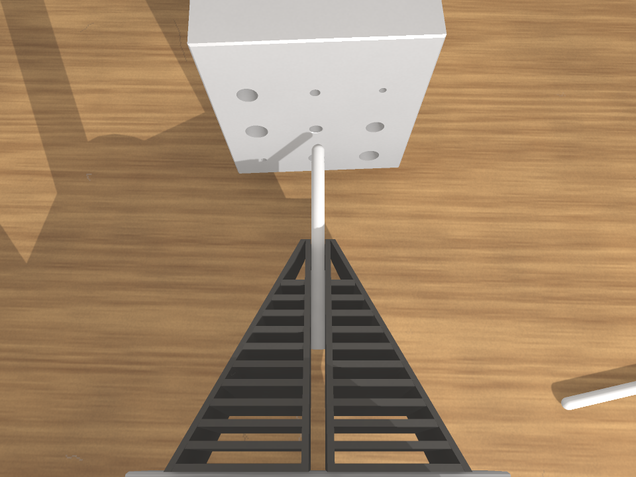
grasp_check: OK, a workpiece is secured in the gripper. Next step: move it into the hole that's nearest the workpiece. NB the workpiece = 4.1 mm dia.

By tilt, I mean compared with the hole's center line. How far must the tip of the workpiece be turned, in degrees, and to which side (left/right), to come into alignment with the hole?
2 degrees, left

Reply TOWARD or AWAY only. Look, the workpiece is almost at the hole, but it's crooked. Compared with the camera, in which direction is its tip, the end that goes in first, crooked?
TOWARD

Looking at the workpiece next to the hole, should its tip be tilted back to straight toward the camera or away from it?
Its tip should be tilted back away from the camera.
